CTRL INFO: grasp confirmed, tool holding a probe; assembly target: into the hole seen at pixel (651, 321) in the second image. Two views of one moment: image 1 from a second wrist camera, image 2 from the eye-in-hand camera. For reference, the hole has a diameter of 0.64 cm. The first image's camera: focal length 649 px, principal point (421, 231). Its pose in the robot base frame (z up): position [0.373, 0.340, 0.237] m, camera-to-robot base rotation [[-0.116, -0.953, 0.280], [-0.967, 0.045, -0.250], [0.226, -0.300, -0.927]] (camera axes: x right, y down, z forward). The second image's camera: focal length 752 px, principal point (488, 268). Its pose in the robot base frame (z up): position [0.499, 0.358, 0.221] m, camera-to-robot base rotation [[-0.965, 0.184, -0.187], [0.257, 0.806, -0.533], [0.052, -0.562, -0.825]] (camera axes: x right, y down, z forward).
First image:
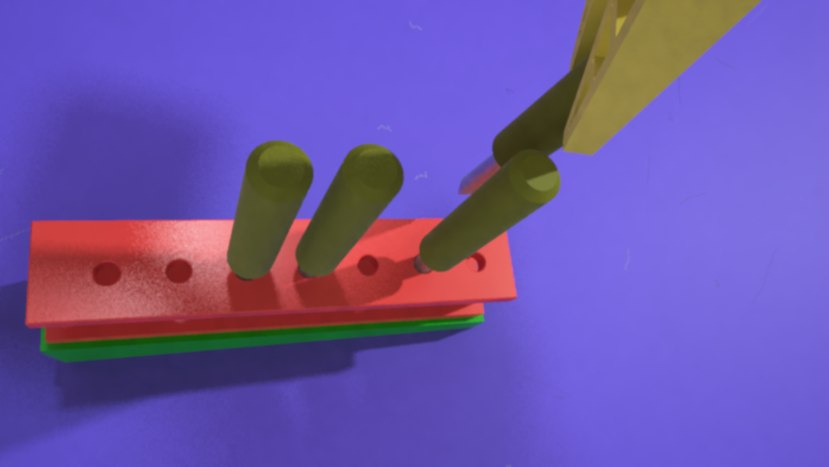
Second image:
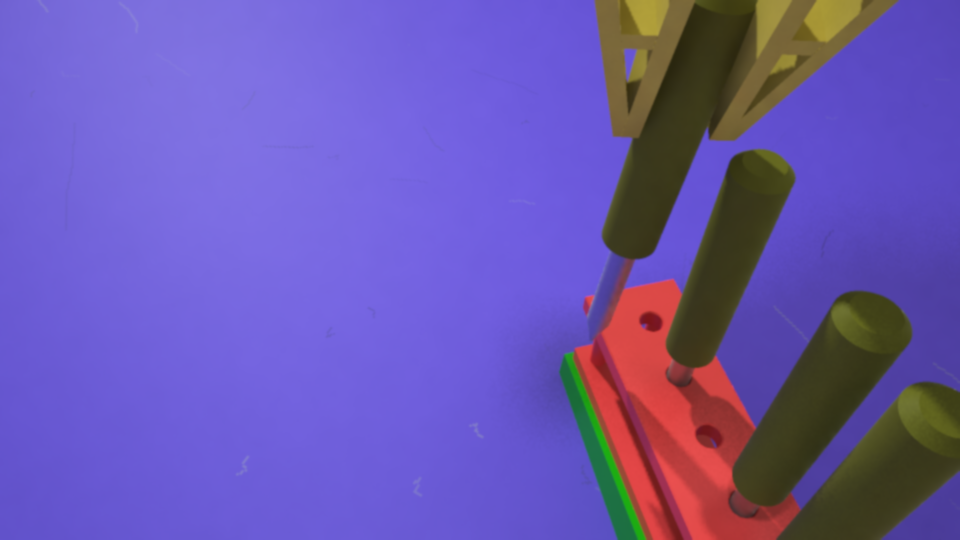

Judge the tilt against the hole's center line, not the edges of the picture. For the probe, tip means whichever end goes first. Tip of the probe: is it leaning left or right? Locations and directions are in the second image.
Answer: Left.
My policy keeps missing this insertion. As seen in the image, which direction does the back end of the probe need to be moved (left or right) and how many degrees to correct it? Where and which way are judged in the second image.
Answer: Left, 5 degrees
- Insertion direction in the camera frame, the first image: [-0.33, 0.30, 0.89]
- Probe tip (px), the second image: (591, 339)
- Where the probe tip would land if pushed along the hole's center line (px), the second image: (587, 354)
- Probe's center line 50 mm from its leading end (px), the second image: (642, 202)
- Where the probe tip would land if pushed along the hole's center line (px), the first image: (451, 200)
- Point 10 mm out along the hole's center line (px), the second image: (659, 299)
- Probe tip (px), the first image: (459, 193)
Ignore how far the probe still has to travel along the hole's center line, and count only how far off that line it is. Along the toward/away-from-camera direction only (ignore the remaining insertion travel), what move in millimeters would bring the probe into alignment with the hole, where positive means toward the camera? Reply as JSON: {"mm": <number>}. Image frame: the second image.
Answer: {"mm": -16.4}
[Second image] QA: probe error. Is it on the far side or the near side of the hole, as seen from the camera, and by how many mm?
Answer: Near side, 16.4 mm
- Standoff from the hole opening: 6.8 mm
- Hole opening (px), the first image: (476, 261)
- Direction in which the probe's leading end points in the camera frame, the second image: [-0.11, 0.64, 0.76]
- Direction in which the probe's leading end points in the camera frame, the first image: [-0.31, 0.23, 0.92]
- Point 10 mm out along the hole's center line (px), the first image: (489, 253)
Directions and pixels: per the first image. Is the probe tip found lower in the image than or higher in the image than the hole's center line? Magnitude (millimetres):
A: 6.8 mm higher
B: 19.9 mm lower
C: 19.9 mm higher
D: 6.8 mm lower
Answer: C
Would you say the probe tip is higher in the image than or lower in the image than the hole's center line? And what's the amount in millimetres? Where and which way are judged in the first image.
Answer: Higher, 19.9 mm
